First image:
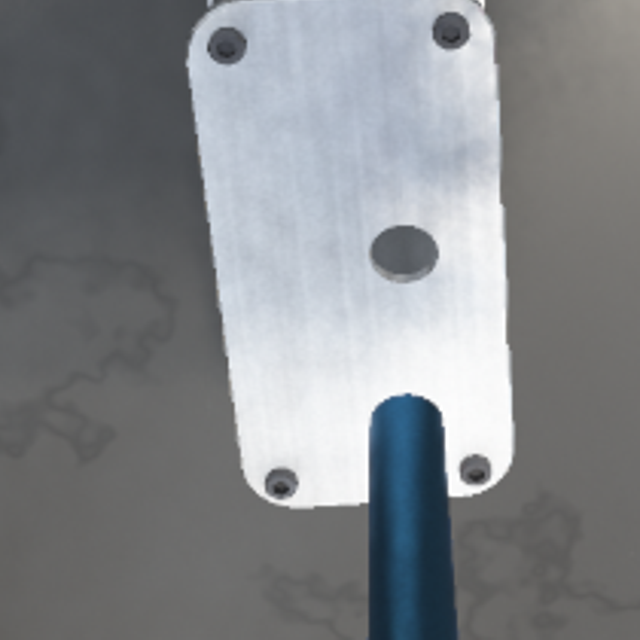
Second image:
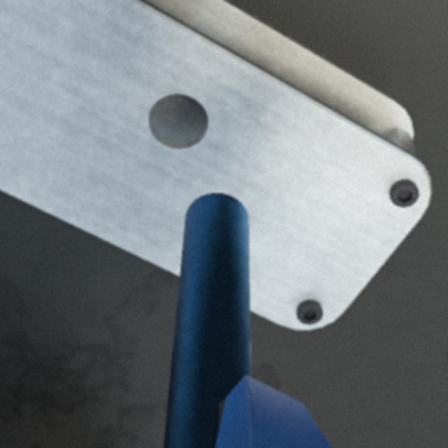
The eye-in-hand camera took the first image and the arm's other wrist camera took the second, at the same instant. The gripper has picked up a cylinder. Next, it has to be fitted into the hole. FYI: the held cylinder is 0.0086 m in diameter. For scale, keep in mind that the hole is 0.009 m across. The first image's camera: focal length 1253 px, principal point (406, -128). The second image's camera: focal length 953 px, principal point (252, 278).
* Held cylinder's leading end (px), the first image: (406, 423)
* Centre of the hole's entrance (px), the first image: (403, 254)
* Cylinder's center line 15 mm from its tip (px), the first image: (409, 531)
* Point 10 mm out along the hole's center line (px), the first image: (405, 305)
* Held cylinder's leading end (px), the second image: (217, 220)
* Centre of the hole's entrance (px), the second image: (178, 121)
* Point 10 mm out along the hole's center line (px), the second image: (174, 152)
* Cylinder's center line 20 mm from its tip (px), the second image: (213, 309)
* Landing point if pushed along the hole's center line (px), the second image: (220, 148)
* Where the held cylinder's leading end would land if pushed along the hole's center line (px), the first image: (402, 302)

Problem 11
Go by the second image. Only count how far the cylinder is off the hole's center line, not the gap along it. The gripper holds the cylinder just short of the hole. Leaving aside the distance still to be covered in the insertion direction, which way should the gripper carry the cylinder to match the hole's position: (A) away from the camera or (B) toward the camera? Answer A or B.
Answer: B
